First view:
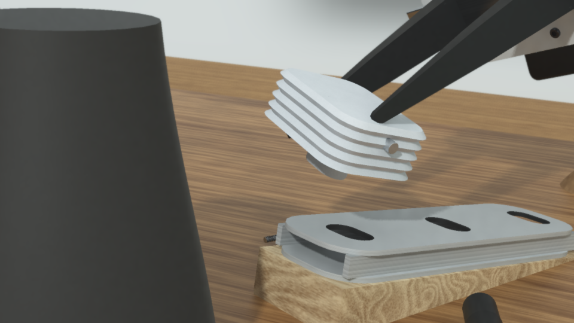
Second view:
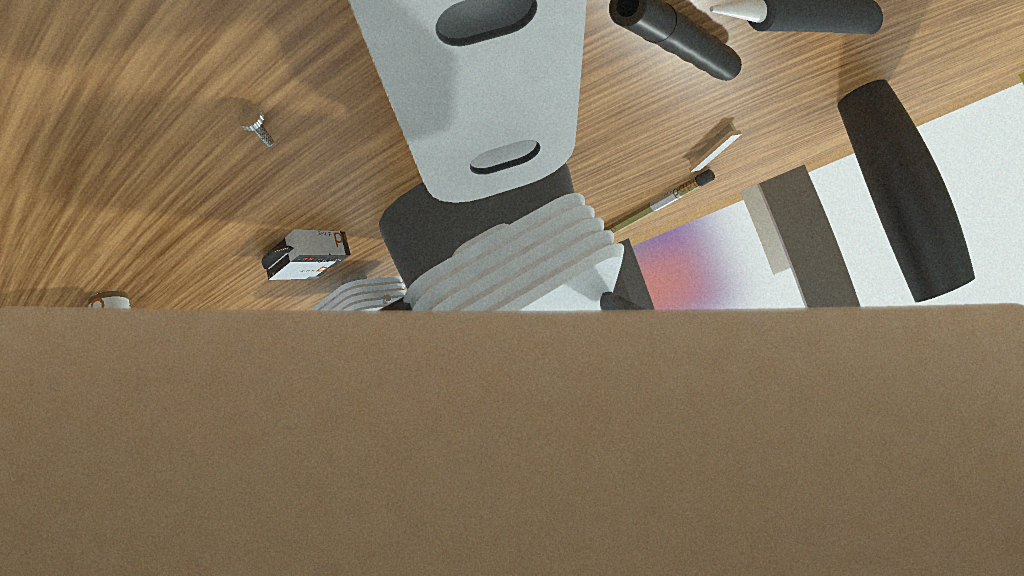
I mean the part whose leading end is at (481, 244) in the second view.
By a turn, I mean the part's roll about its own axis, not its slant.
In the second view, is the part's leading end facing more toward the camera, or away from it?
away
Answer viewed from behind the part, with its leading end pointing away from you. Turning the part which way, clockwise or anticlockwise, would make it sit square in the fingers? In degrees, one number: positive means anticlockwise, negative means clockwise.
-3
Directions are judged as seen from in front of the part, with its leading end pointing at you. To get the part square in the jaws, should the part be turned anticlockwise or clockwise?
anticlockwise
